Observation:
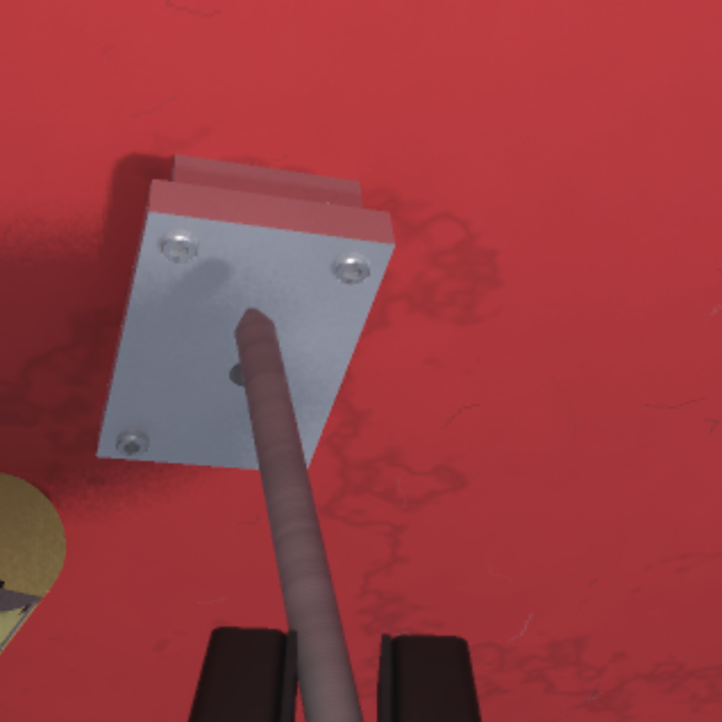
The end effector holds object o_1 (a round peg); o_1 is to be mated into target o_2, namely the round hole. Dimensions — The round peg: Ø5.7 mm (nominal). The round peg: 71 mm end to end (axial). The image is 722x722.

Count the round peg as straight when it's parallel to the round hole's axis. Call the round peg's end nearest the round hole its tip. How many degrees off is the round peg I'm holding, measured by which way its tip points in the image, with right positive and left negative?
-8°
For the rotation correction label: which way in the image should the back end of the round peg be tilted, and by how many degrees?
Left, 8°
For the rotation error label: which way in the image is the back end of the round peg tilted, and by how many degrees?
Right, 8°
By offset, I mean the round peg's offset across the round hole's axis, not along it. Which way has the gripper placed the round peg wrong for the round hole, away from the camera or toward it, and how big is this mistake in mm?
Toward the camera, 28.1 mm.
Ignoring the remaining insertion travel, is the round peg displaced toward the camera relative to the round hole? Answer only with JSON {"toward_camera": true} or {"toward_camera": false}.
{"toward_camera": true}
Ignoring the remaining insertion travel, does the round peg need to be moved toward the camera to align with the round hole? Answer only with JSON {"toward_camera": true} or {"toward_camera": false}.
{"toward_camera": false}
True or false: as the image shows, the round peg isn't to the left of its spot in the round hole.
True
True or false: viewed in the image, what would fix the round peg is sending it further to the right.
False
